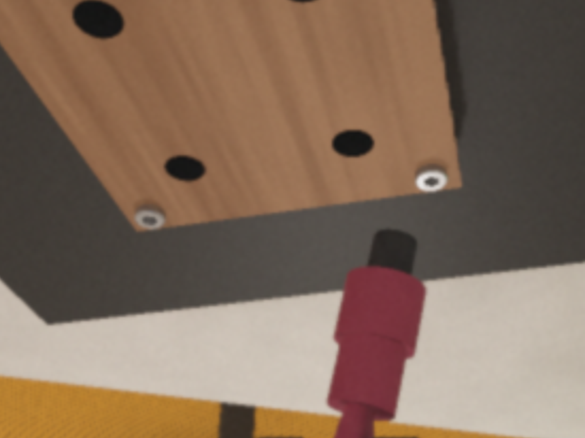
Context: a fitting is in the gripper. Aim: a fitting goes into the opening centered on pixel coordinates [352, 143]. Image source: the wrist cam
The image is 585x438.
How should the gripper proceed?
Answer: Swing the fitting's rear end 13.0° right and 9.7° to the near side, pivoting on its tip. Move the fitting 7 mm left and 10 mm to the far side. Then push it straight in.
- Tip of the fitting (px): [395, 238]
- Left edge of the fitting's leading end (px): [373, 235]
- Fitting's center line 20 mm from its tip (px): [371, 358]
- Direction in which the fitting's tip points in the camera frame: [0.21, -0.89, 0.40]
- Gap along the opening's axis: 29 mm
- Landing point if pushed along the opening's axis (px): [388, 105]
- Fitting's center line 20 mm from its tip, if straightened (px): [401, 352]
